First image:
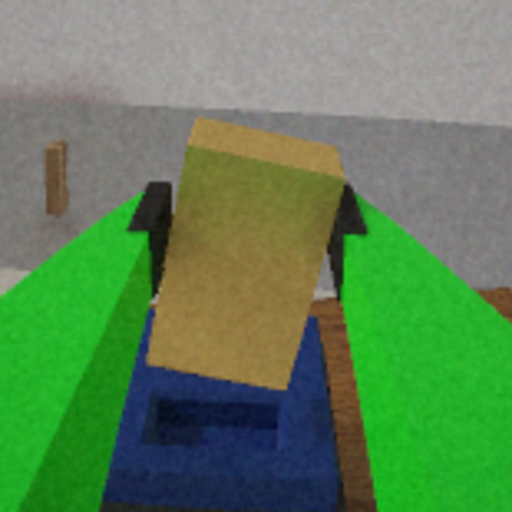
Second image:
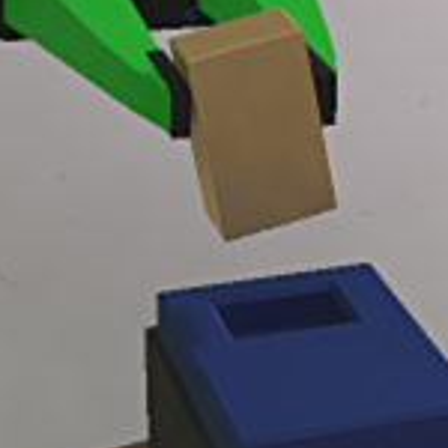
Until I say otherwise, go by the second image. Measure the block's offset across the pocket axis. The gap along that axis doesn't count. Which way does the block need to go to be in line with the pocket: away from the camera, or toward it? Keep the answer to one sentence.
It needs to go toward the camera.

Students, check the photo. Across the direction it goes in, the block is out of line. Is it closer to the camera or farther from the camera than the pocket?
Farther

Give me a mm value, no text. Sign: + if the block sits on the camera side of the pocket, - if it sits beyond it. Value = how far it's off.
-8.2

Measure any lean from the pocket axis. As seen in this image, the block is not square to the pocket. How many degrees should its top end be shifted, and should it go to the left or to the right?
10 degrees, to the right

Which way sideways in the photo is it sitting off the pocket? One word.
left

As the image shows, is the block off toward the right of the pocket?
No
